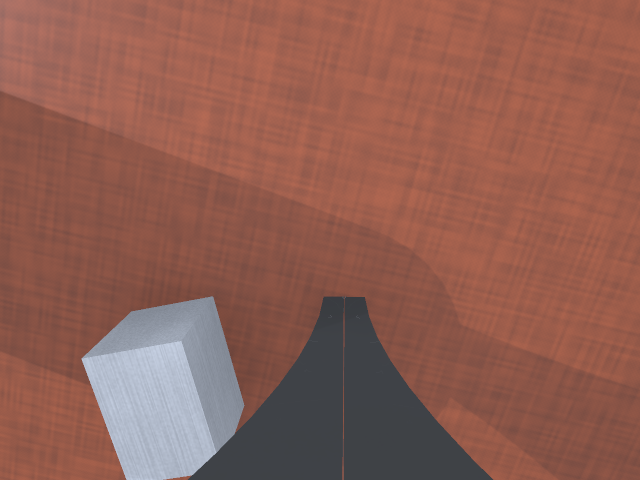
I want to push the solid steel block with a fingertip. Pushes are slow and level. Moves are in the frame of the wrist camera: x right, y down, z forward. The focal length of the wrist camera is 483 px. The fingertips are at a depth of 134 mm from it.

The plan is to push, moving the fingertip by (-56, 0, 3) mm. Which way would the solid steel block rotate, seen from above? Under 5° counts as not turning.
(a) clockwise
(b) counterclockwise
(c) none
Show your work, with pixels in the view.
The push goes from (344, 316) to (146, 313).
In the view, it goes mostly left.
The center of mass is at (173, 385). Projected to the push's height, it's at (182, 370).
The push's line passes above the center of mass.
Pushing left, above the center of mass, turns it counterclockwise.
Answer: b

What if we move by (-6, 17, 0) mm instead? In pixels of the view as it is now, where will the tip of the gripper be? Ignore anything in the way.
(323, 375)
